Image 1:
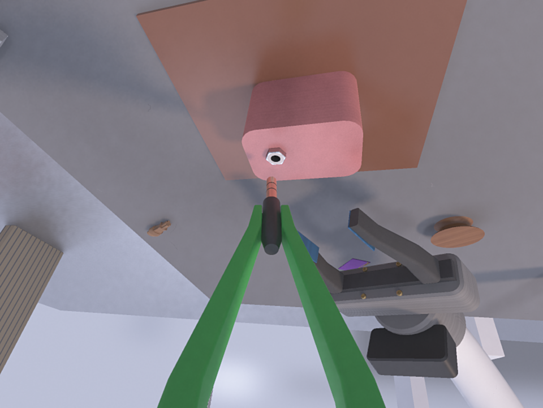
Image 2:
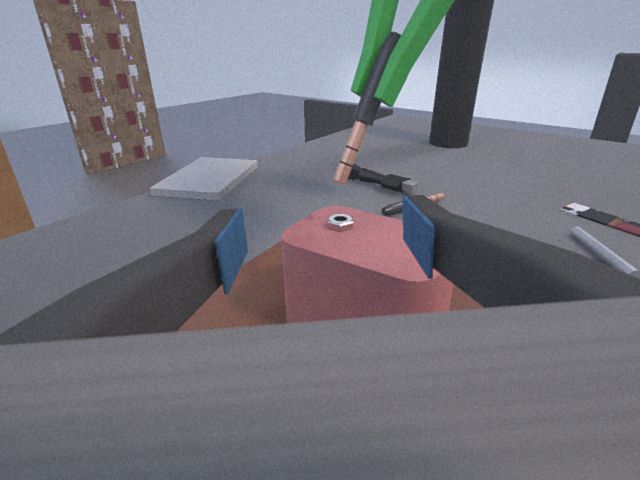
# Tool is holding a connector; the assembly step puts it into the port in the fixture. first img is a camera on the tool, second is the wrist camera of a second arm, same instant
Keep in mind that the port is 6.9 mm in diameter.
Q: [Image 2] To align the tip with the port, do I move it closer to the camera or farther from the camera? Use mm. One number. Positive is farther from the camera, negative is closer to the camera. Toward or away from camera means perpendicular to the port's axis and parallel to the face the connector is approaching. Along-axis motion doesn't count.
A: -0.5
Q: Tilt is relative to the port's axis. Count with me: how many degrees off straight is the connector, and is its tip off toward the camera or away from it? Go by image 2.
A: 17 degrees, toward the camera.
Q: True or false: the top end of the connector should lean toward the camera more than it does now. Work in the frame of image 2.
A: True
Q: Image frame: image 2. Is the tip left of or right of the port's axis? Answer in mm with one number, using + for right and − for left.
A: -1.1
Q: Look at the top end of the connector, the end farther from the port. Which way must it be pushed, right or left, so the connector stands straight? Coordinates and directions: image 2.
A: Left
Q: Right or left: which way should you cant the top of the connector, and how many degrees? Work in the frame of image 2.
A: Left, 21 degrees
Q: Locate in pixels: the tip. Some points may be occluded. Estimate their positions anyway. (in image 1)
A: (271, 180)
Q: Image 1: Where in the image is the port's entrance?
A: (275, 158)
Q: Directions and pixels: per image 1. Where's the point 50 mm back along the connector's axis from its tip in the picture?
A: (271, 224)
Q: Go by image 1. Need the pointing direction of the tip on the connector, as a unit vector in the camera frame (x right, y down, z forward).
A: [0.00, -0.51, 0.86]
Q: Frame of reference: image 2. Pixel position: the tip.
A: (338, 182)
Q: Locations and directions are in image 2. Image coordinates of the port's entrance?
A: (340, 218)
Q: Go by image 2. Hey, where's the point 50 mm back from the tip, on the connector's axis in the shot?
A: (379, 78)
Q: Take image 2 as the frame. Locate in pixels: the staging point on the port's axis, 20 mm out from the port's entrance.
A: (341, 180)
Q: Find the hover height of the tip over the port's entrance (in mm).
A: 18.5 mm
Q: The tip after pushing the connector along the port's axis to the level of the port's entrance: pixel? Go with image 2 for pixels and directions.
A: (338, 218)
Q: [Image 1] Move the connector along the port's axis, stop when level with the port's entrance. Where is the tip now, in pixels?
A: (273, 158)
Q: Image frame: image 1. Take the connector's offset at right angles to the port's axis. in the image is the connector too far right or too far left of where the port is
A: too far left
